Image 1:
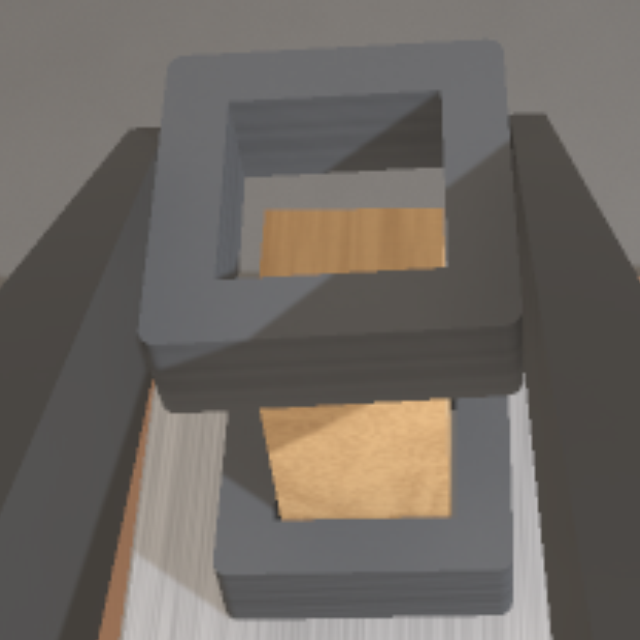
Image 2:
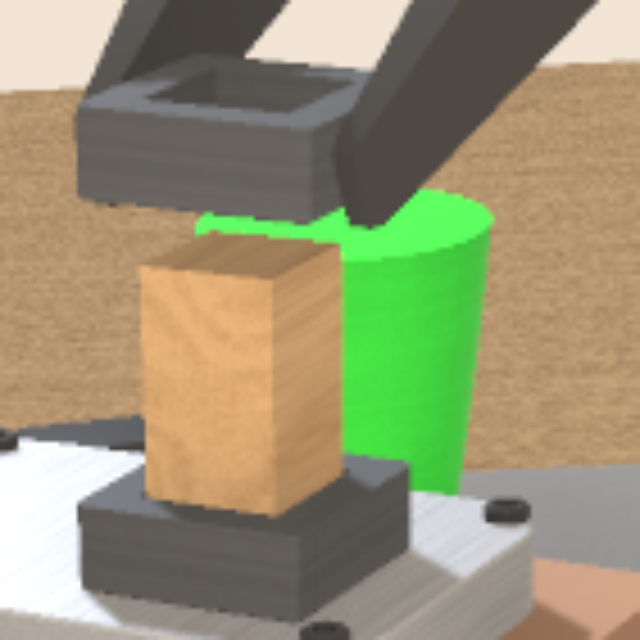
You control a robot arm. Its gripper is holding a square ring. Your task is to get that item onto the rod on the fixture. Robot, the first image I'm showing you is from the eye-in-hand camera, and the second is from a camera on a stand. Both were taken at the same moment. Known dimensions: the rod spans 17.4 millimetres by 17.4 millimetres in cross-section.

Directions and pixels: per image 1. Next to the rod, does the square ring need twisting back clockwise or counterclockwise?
clockwise
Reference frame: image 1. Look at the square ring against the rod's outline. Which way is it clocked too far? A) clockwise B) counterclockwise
B
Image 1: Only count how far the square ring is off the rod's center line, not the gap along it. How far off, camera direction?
2.5 mm too close to the camera.
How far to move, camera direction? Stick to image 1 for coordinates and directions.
2.5 mm away from the camera.
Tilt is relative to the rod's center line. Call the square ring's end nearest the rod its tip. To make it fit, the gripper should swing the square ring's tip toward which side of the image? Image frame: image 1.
Left
